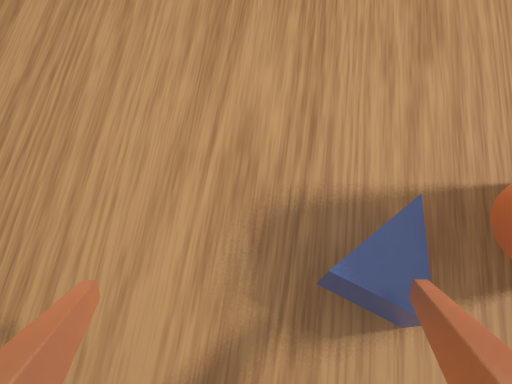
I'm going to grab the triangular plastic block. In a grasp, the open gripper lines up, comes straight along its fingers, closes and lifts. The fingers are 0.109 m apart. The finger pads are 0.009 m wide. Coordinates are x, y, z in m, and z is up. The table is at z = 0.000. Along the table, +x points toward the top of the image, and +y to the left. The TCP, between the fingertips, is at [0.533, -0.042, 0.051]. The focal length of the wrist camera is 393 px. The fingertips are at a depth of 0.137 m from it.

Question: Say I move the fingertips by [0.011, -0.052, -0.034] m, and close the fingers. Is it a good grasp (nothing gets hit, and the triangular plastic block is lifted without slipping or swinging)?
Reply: Yes
